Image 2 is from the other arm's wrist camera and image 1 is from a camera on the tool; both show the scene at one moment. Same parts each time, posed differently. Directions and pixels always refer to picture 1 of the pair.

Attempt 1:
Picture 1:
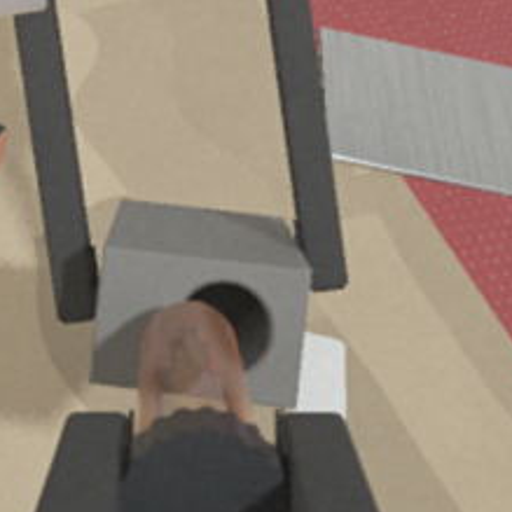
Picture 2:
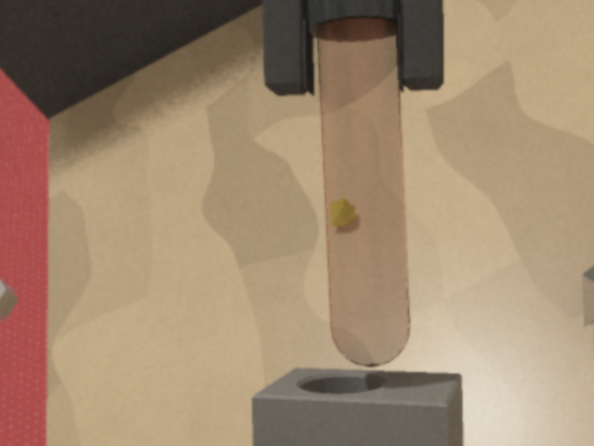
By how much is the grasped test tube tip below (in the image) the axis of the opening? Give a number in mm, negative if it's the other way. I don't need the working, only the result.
0.5
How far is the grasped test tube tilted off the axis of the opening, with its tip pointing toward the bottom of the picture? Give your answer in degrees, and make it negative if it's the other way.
0

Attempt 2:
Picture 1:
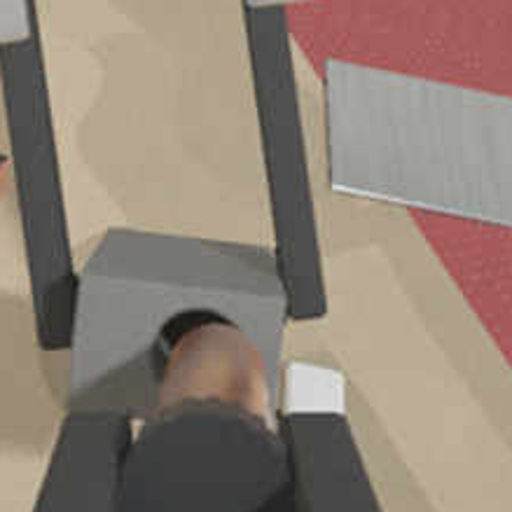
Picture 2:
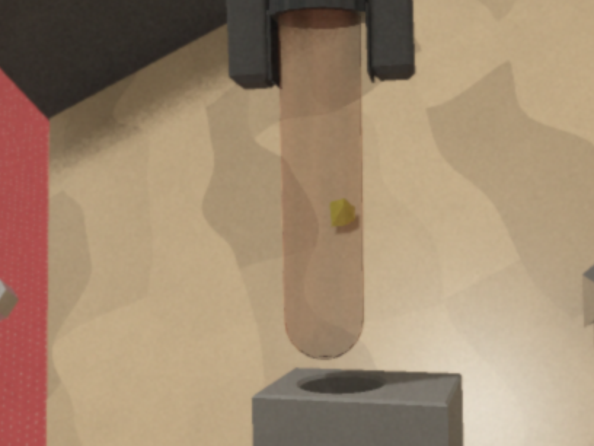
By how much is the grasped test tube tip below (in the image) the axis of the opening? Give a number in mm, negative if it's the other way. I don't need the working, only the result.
-0.3
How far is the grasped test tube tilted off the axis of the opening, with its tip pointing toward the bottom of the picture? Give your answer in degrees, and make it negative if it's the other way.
3

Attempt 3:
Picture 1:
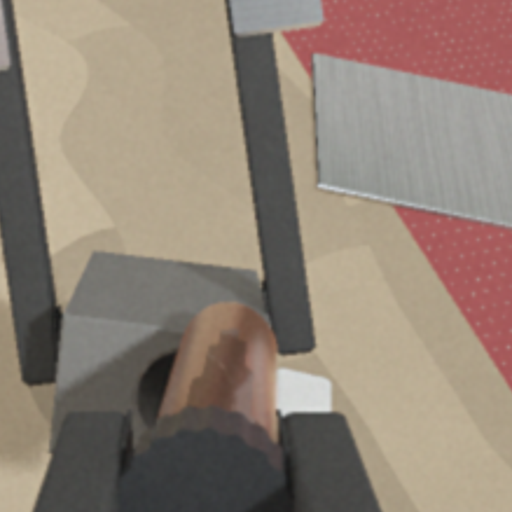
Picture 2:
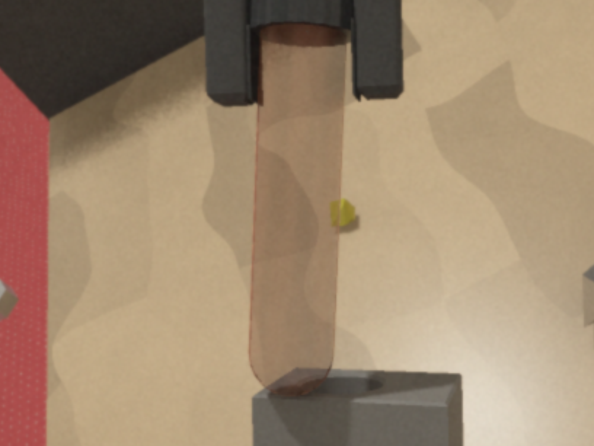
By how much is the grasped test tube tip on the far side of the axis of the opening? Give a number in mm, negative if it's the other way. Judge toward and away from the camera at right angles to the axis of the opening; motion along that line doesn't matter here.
-12.3
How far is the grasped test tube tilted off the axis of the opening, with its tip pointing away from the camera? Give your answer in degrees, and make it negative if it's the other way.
0

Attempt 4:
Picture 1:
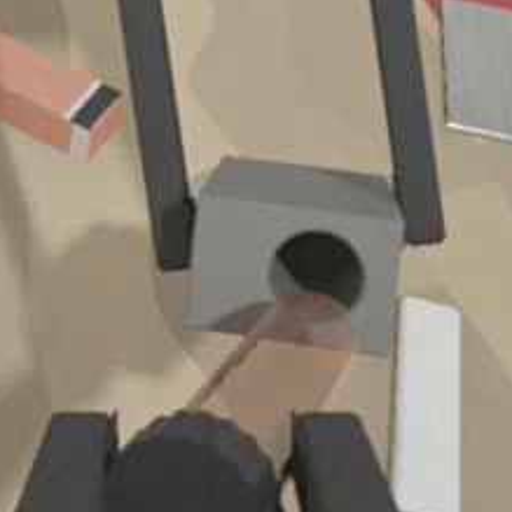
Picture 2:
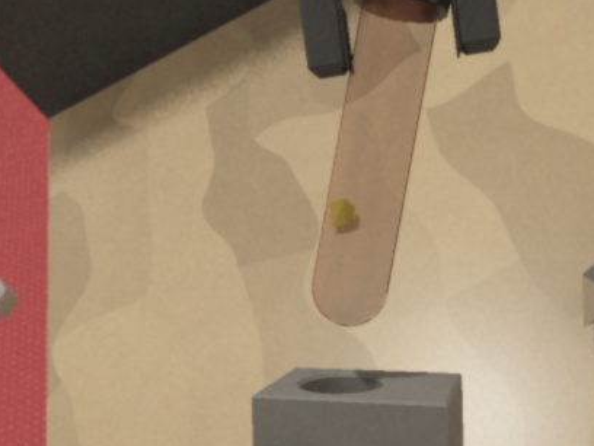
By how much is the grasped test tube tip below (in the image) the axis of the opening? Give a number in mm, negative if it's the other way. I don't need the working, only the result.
7.0
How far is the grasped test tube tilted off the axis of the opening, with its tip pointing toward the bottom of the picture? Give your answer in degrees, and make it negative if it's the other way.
-2

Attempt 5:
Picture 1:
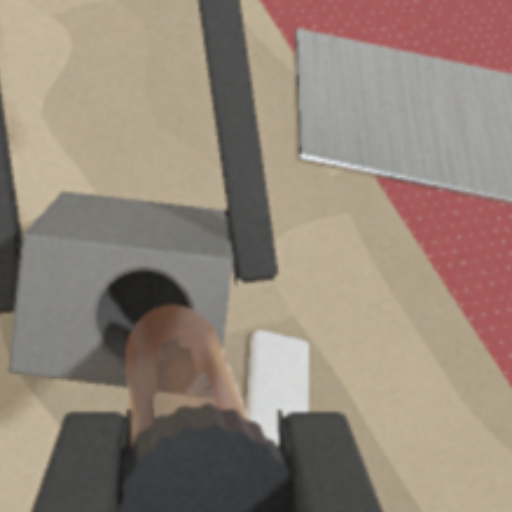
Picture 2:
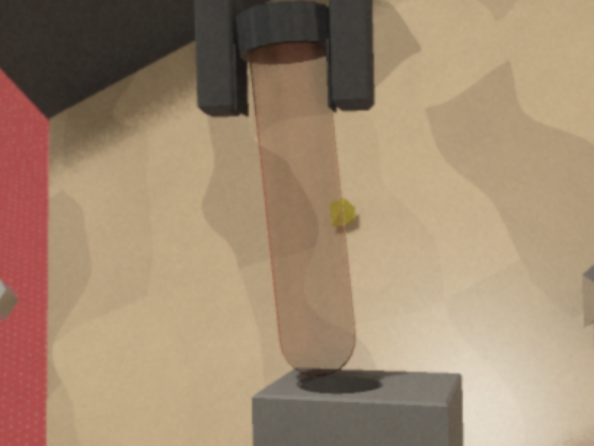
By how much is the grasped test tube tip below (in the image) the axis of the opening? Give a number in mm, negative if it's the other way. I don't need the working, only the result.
4.5
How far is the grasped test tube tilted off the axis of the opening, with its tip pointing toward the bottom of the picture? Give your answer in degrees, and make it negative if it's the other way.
0
